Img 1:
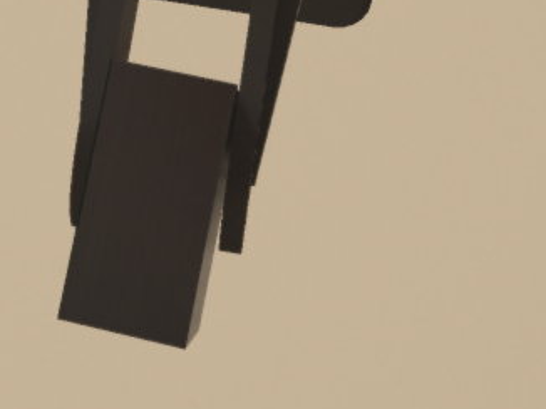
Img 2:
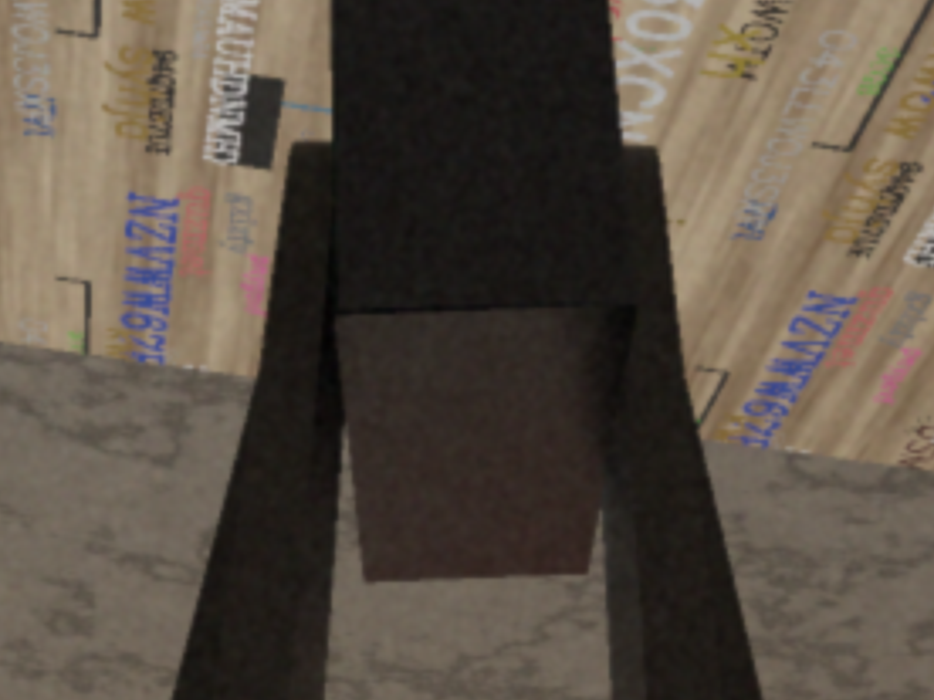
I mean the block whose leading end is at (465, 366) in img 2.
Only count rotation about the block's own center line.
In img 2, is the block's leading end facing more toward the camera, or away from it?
Away

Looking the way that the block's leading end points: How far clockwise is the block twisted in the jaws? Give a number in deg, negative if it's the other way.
-3

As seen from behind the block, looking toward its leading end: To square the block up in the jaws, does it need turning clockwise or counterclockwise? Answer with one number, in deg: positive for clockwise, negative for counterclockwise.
+3

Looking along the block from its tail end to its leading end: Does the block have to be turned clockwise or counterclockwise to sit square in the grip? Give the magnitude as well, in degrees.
3 degrees clockwise

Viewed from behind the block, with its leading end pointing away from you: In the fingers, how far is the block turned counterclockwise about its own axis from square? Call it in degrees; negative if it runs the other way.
+3
